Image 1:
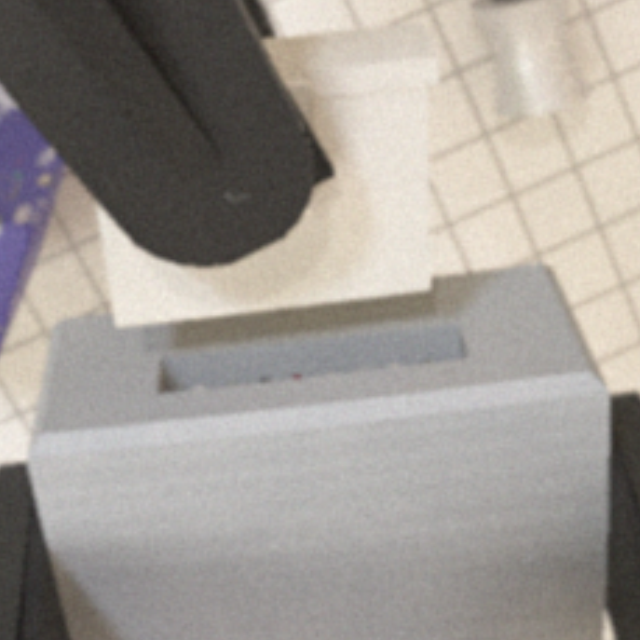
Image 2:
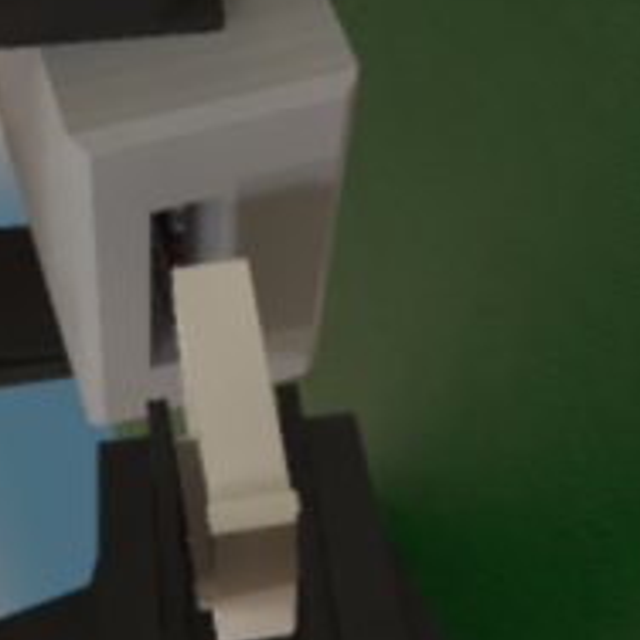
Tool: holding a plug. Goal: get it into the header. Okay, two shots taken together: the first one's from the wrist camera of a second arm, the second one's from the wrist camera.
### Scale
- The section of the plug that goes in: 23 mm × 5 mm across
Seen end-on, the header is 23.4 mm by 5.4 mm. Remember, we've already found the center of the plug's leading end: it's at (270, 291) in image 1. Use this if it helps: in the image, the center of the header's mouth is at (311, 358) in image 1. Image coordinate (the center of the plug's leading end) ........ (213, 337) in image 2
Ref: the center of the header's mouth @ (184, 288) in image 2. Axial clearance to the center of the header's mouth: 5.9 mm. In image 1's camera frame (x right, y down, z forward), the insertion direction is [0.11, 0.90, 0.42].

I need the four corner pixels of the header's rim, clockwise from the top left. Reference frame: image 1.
(159, 357), (459, 323), (469, 357), (157, 393)
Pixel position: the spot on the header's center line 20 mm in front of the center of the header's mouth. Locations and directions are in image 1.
(283, 111)
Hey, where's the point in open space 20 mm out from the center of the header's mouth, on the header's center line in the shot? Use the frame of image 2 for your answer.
(266, 525)
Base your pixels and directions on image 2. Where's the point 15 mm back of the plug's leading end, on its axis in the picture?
(246, 530)
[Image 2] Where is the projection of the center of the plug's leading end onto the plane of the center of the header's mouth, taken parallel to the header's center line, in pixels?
(189, 270)
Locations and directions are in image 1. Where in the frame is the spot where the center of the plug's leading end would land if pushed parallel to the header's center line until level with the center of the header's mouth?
(279, 359)
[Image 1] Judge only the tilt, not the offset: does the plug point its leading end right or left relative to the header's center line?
left
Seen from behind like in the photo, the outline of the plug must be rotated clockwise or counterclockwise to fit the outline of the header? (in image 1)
clockwise
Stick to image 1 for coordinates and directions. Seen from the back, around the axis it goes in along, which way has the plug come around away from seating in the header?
Counterclockwise
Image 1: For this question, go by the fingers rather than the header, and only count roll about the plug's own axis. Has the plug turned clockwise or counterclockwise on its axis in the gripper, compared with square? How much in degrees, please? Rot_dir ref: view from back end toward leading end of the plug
clockwise, 1.7°
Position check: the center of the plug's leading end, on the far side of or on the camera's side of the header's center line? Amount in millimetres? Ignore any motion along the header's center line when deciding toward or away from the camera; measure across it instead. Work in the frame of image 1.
0 mm
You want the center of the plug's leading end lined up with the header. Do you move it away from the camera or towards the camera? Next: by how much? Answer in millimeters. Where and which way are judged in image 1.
0 mm
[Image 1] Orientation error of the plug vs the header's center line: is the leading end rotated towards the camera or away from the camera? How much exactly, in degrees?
away, 8.3°
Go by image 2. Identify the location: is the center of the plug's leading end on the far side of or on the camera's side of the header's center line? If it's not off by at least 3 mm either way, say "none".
none
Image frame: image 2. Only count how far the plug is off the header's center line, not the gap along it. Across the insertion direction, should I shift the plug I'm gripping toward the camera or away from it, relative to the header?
I should shift it away from the camera.
